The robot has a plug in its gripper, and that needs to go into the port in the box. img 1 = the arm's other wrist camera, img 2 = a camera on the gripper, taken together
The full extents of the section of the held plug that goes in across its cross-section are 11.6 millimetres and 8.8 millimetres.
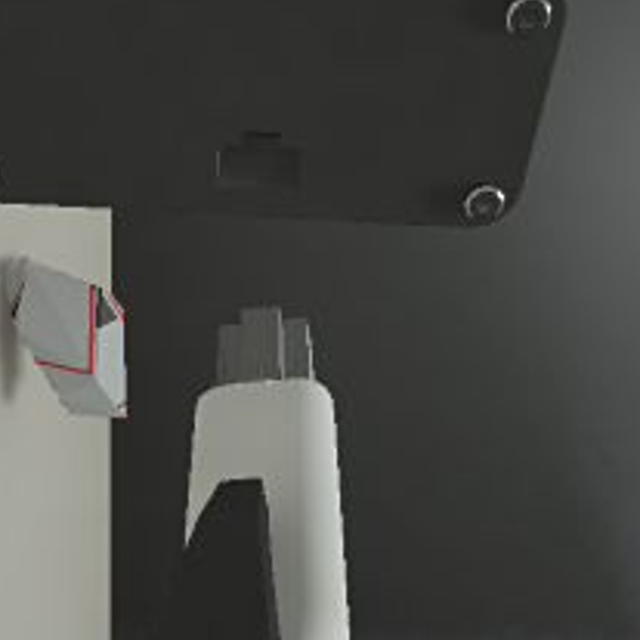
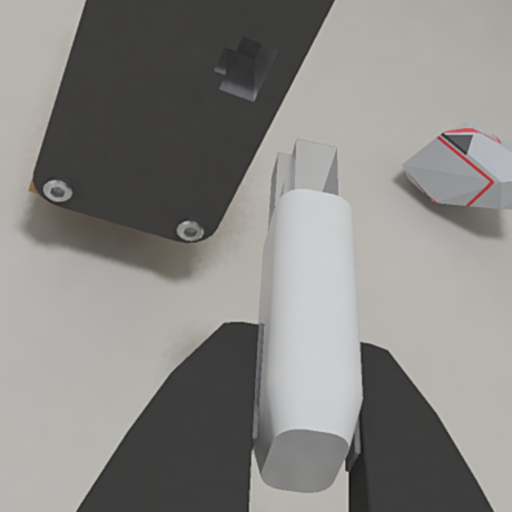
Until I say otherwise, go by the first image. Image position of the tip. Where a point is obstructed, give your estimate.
(266, 340)
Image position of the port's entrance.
(259, 167)
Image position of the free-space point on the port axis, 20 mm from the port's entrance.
(258, 248)
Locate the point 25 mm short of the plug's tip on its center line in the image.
(265, 472)
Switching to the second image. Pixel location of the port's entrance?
(248, 70)
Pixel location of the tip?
(307, 170)
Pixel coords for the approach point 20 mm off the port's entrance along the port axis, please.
(246, 134)
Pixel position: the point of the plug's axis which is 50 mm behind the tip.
(304, 426)
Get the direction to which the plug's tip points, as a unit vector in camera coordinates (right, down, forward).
[-0.01, -0.67, 0.74]
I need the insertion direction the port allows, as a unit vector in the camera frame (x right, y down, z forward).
[-0.05, -0.68, 0.73]
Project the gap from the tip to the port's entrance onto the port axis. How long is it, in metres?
0.0263 m
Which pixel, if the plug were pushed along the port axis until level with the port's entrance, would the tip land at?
(303, 81)
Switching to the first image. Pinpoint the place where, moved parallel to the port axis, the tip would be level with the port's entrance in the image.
(267, 227)
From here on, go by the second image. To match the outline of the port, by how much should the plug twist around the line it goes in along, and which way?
Clockwise, 11°.
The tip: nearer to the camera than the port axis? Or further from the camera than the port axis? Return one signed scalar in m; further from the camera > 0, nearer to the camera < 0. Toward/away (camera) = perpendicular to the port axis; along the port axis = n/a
0.0026
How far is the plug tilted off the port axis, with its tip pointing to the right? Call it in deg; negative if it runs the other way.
2
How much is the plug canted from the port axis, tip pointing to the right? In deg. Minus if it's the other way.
2
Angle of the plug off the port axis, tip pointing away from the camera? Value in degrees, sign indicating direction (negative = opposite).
1
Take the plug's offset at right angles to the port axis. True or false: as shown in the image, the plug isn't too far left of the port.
True
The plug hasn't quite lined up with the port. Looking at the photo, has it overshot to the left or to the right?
It has overshot to the right.
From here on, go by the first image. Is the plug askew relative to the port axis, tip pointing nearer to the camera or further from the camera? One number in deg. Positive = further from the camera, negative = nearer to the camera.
3
